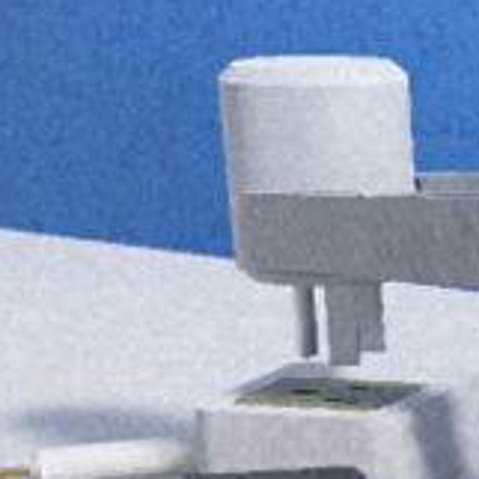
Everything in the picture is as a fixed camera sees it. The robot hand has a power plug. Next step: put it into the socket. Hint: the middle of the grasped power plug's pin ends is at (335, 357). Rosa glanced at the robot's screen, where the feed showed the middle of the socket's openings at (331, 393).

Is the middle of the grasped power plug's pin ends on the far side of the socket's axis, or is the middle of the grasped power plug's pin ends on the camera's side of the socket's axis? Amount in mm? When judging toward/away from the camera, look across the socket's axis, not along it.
Can't tell exactly from this view: somewhere between 3.0 mm to the camera's side and 11.0 mm to the far side. A closer look or another angle would help.

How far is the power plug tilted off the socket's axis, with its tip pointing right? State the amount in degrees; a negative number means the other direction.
+1
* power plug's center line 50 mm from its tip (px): (315, 109)
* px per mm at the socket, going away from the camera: 1.0
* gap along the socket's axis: 7.0 mm
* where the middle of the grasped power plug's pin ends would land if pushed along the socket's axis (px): (337, 390)
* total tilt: 2°
